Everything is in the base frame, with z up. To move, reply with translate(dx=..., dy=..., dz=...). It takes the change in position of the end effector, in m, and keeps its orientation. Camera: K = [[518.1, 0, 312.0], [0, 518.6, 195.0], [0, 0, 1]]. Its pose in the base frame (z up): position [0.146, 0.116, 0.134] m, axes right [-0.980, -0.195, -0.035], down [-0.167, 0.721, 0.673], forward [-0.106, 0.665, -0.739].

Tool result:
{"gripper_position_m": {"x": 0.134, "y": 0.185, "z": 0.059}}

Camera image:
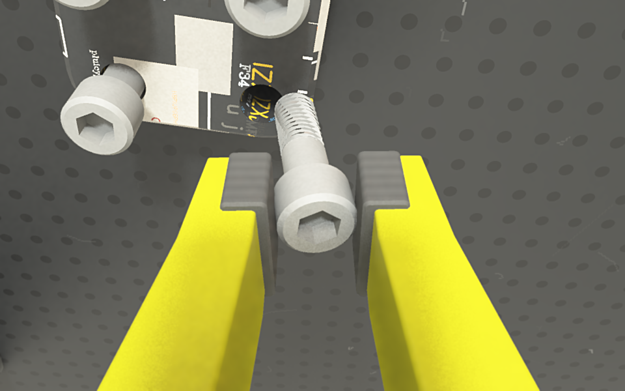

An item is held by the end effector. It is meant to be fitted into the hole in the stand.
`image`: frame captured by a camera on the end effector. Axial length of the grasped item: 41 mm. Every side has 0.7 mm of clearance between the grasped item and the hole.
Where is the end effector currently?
{"x": 0.134, "y": 0.185, "z": 0.059}

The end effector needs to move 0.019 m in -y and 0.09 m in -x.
translate(dx=-0.090, dy=-0.019, dz=0.000)
